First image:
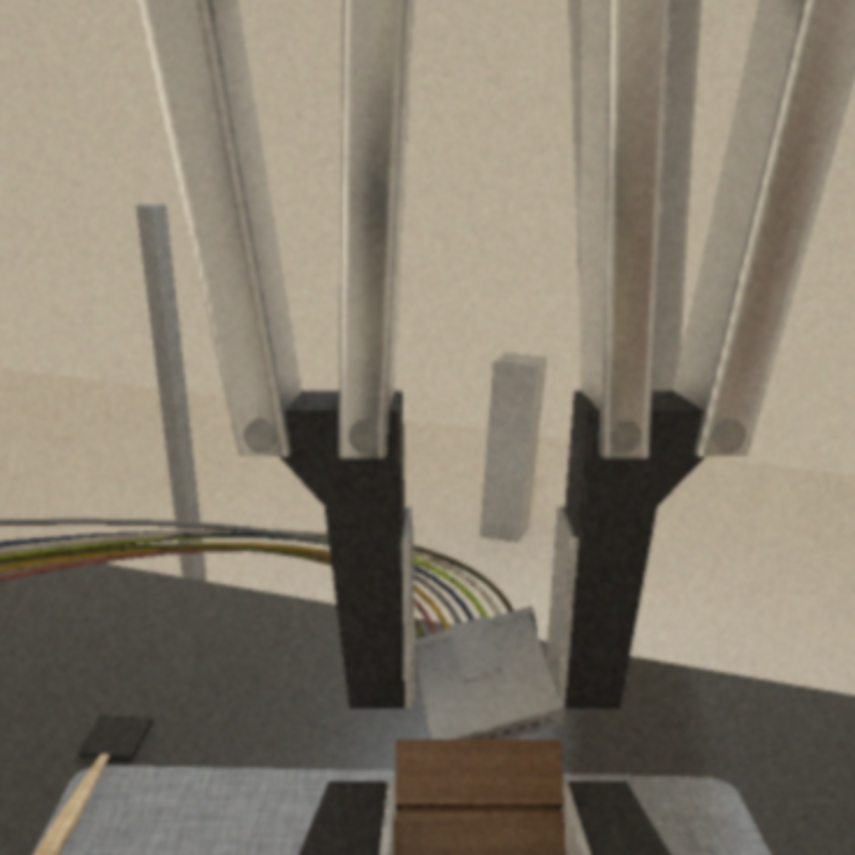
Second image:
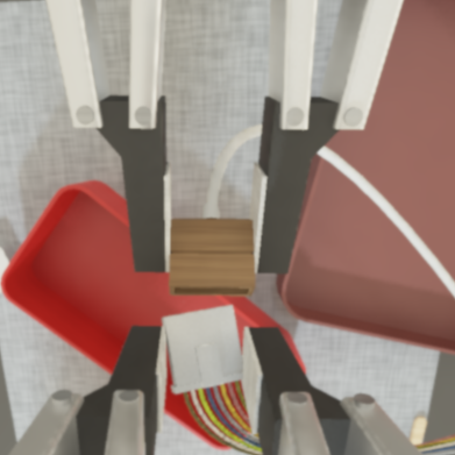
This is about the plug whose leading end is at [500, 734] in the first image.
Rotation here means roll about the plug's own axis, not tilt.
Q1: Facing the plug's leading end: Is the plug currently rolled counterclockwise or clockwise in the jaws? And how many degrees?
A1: Counterclockwise, 12°
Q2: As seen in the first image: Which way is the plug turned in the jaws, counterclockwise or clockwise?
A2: Counterclockwise
